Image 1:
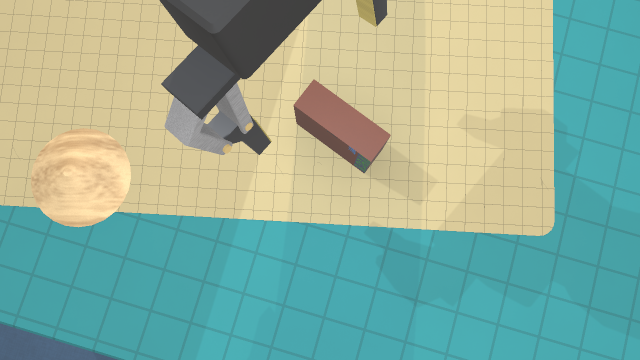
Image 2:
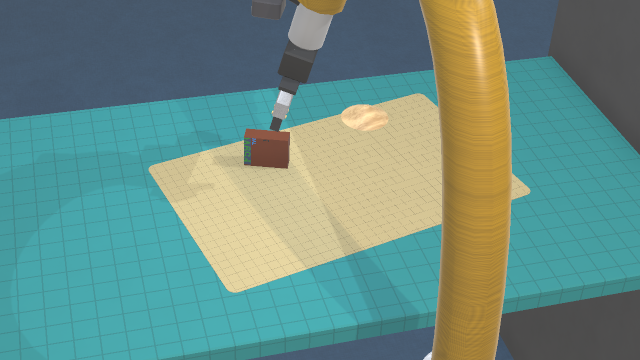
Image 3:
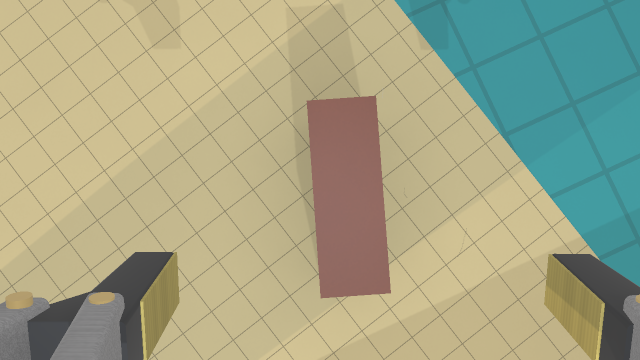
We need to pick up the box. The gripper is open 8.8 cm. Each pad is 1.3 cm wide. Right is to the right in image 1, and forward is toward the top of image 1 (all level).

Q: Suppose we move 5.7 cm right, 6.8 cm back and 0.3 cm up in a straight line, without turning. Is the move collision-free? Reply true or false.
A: true
